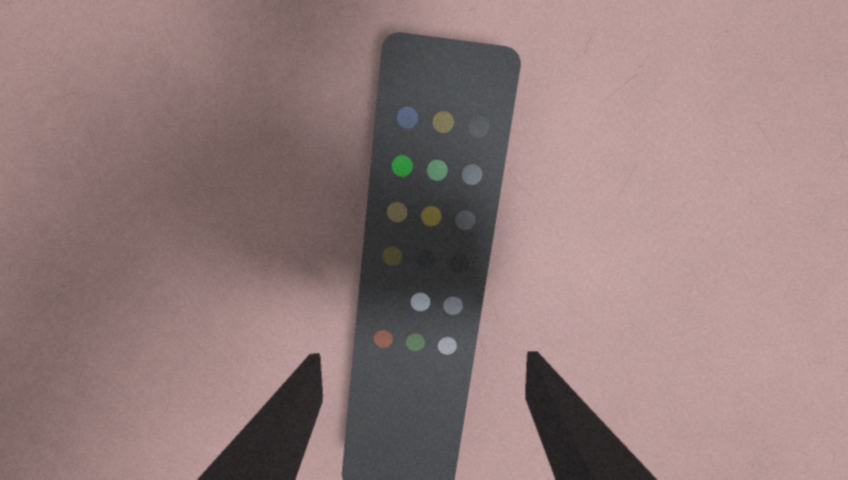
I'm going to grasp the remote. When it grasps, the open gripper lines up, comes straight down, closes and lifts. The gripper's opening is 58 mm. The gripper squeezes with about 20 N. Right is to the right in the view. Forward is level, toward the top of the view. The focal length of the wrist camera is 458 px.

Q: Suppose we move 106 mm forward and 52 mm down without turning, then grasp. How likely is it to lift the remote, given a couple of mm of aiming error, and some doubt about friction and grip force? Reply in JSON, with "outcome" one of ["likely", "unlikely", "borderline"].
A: {"outcome": "unlikely"}

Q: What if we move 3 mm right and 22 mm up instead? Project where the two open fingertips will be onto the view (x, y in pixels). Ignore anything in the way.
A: (315, 424) and (559, 421)

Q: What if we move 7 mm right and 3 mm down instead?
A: (349, 371) and (548, 369)

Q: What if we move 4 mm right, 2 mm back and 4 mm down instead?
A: (338, 374) and (536, 372)

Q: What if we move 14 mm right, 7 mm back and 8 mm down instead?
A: (373, 382) and (563, 380)
